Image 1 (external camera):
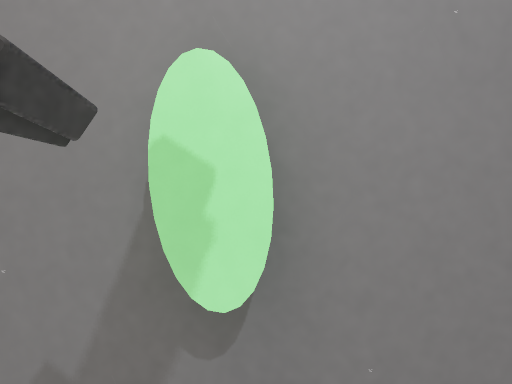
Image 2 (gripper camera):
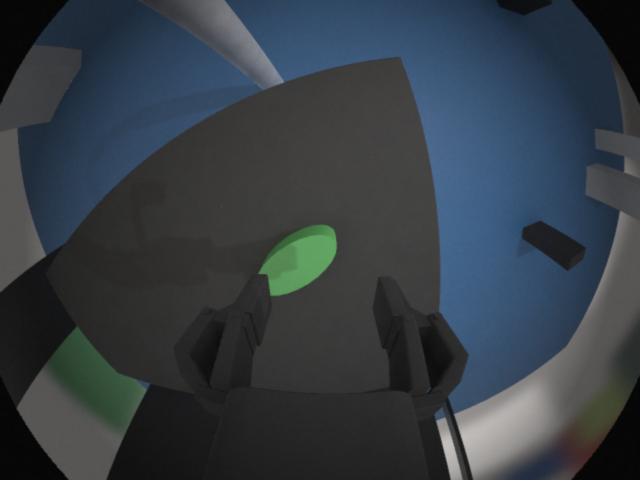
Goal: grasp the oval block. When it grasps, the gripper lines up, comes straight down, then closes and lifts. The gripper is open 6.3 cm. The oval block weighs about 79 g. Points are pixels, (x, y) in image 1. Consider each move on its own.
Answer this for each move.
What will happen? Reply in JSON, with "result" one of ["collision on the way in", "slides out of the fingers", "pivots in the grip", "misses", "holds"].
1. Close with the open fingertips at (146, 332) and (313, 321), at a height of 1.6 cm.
{"result": "slides out of the fingers"}
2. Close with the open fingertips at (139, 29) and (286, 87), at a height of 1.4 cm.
{"result": "slides out of the fingers"}
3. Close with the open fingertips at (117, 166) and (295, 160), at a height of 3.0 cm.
{"result": "misses"}
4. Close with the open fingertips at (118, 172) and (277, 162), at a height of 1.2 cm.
{"result": "holds"}
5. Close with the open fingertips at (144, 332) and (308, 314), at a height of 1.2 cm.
{"result": "slides out of the fingers"}
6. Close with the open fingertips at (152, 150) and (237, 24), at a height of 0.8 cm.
{"result": "collision on the way in"}
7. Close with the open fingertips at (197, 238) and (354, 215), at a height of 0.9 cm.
{"result": "collision on the way in"}
